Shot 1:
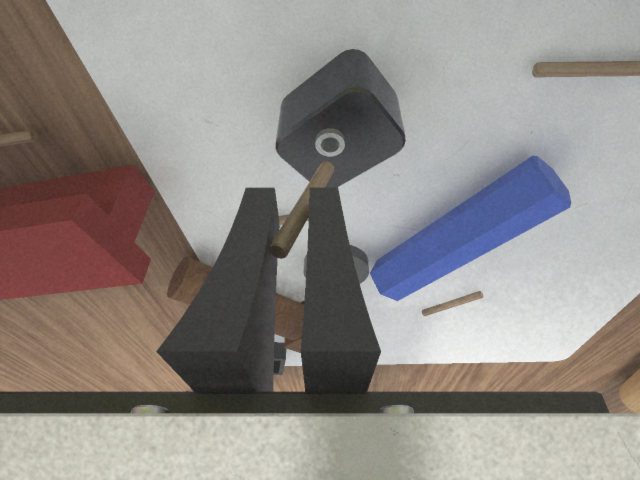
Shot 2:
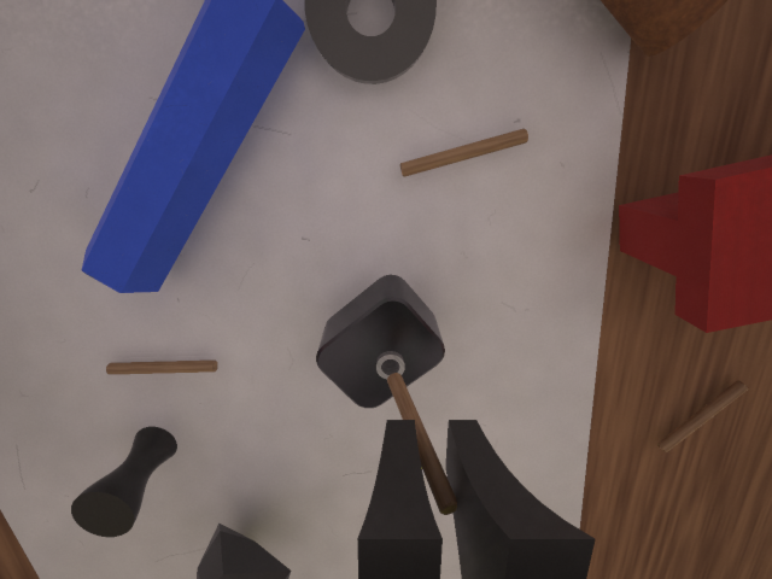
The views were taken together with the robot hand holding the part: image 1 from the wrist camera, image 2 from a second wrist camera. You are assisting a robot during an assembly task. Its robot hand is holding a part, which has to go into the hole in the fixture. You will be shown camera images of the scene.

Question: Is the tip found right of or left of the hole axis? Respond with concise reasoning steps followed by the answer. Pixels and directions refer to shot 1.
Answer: Tip at x=327, y=167, hole at x=330, y=145
Gap along the axis ≈ 8.2 mm
Pushed straight in, it lands at x=327, y=149
Its miss has a component of 2.6 px left
Scale that way ≈ 3.31 px/mm
Offset = 2.6 / 3.31 = 0.8 mm
So: Left
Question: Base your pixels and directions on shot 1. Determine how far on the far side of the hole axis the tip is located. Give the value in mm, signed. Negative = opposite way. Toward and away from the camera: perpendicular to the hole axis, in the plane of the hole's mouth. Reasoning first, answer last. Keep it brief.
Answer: Shot 1: tip at x=327, y=167, hole at x=330, y=145
Shot 2: tip at x=393, y=377, hole at x=390, y=367
Let g be the gap along the axis, d the offset away from shot 1's camera, and s the offset to the right in shot 1
s ≈ -0.8 mm
In shot 1 it looks 6.3 mm out along the axis: 0.62 g + 0.78 d = 6.3
In shot 2 it looks 2.9 mm out along the axis: 0.52 g - 0.85 d - 0.03 s = 2.9
Solving: g = 8.1 mm, d = 1.6 mm
So: 1.6
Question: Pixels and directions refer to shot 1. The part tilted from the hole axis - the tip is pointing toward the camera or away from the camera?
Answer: Away
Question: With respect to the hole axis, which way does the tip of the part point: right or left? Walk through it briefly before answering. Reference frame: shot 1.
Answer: Tip at x=327, y=167
30 mm back along its center line: x=292, y=227
If it were straight, that would be at x=326, y=251
The difference has a component of 34.0 px left
At about 4.24 px/mm, that's 34.0 / 4.24 = 8.0 mm
Its back end leans asin(8.0 / 30) = 15° that way, so its tip points right
So: Right
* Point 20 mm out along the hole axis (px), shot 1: x=330, y=192
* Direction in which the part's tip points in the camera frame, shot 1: [0.28, -0.58, 0.76]
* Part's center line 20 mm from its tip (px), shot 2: x=418, y=434
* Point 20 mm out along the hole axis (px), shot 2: x=392, y=407
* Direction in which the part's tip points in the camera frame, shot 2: [-0.28, -0.53, 0.80]
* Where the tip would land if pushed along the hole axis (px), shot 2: x=393, y=362
